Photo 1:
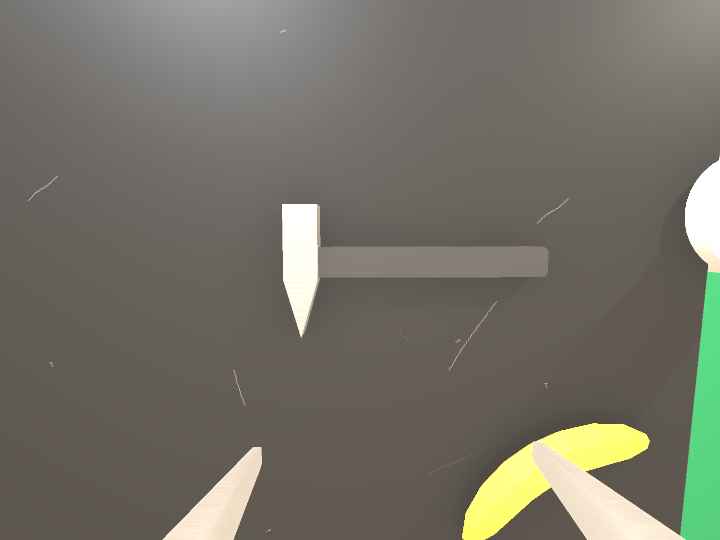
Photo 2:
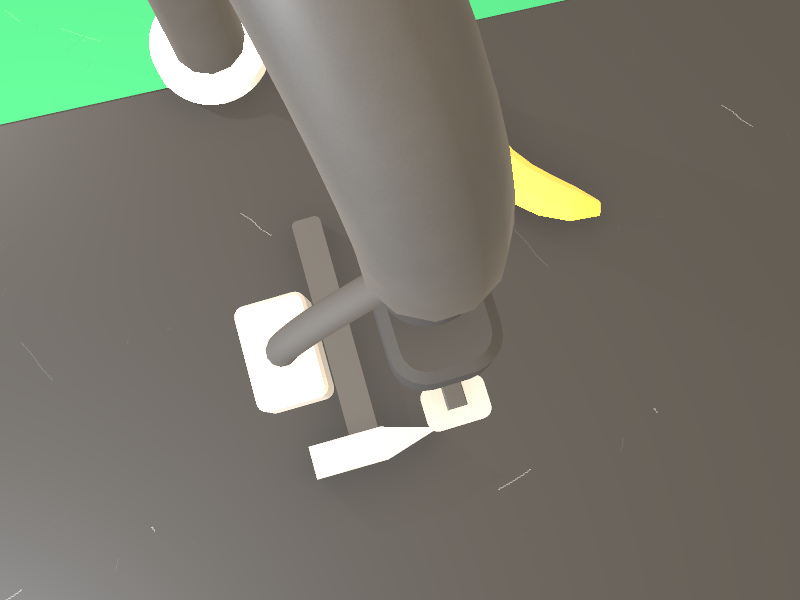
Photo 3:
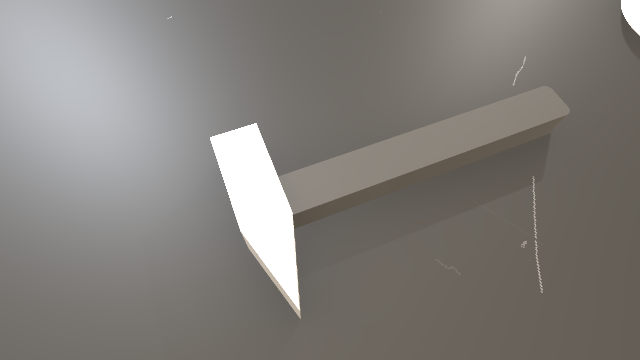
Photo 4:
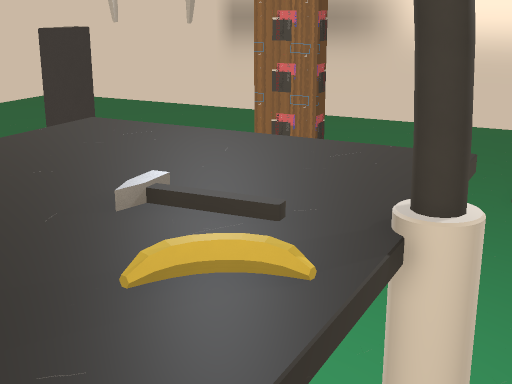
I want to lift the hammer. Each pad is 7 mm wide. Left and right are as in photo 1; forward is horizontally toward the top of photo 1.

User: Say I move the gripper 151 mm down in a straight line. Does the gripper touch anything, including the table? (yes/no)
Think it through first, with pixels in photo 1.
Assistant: Path of the gripper's tip: [396, 452] to [377, 338]
Height above the table: 199 mm to 48 mm
Nothing is in the way.
Answer: no
